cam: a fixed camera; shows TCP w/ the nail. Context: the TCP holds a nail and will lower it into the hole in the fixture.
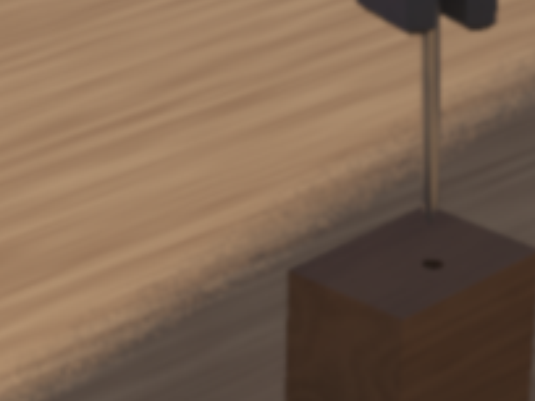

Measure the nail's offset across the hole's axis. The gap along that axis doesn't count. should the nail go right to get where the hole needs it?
yes
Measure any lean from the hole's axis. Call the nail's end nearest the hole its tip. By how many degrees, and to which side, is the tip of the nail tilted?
3° to the right
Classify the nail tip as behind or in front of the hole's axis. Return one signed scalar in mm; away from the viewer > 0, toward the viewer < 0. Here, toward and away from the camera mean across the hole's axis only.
2.5
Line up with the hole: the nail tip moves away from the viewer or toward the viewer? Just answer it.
toward
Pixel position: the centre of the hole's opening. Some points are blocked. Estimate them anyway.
(433, 264)
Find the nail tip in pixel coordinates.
(429, 225)
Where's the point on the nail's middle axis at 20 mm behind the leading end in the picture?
(430, 64)
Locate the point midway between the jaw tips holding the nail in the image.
(424, 20)
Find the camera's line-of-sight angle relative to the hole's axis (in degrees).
64°
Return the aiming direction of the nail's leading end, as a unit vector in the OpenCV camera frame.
[0.02, 0.82, 0.57]
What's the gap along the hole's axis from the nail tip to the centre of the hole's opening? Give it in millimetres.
3.8 mm
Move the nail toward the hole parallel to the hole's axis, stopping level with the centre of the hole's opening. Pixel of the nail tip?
(428, 254)
